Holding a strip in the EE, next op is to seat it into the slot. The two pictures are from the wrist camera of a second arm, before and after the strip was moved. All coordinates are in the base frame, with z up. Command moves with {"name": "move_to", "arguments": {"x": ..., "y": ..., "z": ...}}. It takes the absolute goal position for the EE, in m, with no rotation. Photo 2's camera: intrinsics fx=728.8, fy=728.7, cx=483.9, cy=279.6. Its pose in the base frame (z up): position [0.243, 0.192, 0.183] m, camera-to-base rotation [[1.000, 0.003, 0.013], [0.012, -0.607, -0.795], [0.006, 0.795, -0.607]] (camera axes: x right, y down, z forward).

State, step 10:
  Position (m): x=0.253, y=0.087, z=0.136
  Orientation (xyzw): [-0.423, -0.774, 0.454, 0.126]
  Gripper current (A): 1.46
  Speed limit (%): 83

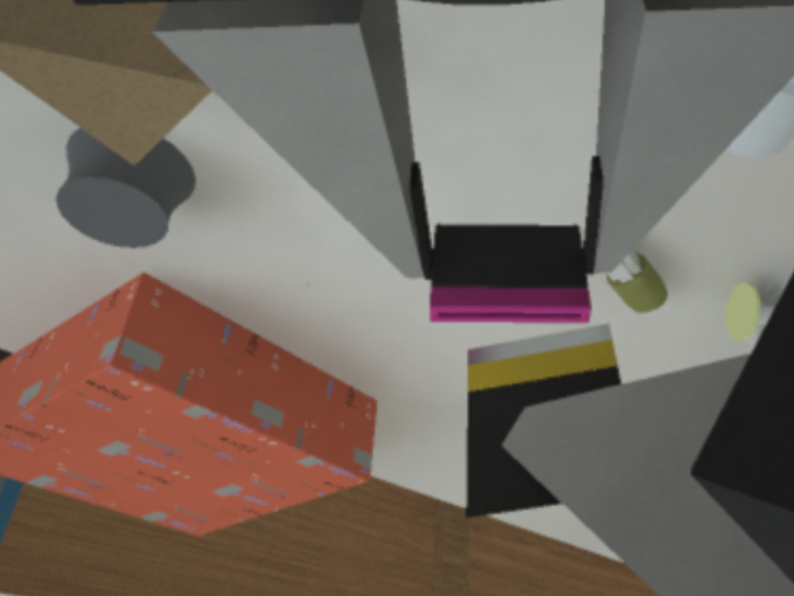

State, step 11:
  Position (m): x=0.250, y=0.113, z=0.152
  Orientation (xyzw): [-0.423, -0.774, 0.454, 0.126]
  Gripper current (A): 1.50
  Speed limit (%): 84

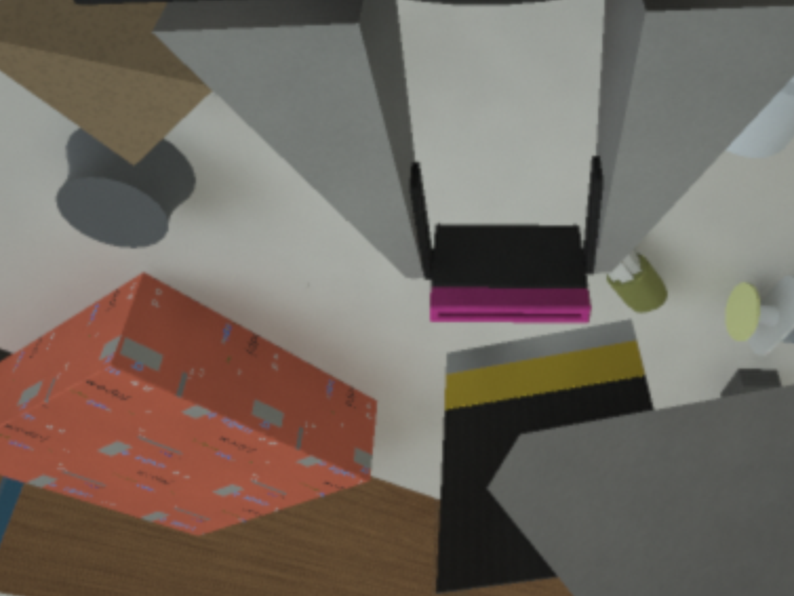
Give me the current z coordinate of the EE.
0.152 m

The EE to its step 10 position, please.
{"name": "move_to", "arguments": {"x": 0.253, "y": 0.087, "z": 0.136}}

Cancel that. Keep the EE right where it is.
{"name": "move_to", "arguments": {"x": 0.250, "y": 0.113, "z": 0.152}}
